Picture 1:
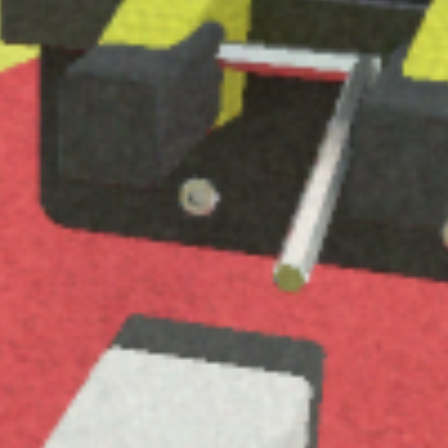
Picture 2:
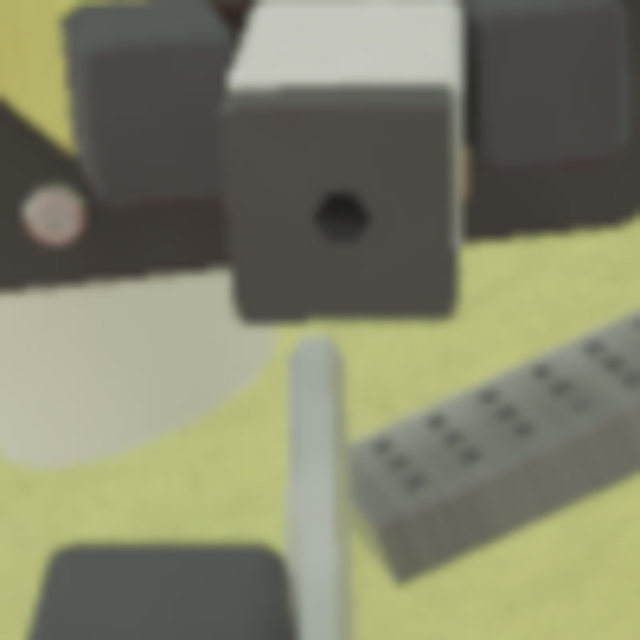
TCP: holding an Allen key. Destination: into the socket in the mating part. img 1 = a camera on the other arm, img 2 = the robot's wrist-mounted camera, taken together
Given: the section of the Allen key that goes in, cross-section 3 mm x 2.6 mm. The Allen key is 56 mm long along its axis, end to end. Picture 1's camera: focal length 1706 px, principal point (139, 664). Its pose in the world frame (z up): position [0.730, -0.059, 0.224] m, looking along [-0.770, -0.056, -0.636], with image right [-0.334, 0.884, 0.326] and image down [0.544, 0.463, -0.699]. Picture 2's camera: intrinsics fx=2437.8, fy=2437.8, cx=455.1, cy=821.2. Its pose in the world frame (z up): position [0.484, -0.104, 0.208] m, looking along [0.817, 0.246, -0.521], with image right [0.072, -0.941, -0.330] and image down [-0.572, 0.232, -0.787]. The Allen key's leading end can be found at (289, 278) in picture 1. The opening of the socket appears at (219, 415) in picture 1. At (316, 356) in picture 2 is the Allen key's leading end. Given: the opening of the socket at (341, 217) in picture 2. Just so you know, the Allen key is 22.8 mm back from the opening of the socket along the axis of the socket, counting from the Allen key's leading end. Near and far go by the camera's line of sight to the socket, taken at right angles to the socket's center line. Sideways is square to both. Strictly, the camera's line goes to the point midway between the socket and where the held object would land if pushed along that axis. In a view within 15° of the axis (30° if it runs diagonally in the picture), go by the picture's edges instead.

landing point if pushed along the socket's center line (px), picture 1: (221, 415)
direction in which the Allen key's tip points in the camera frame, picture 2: [-0.05, -0.55, 0.83]
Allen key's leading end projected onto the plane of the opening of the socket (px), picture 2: (339, 217)
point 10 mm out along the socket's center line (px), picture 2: (332, 274)
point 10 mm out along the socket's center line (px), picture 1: (251, 350)
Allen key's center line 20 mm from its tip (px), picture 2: (318, 527)
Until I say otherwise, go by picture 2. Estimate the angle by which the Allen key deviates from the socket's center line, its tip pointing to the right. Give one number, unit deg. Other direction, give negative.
-3.8
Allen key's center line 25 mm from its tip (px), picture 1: (329, 167)
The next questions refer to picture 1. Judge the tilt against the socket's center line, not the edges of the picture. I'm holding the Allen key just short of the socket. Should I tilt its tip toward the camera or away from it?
Away from the camera.
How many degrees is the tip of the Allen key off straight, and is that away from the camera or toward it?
2.5°, toward the camera
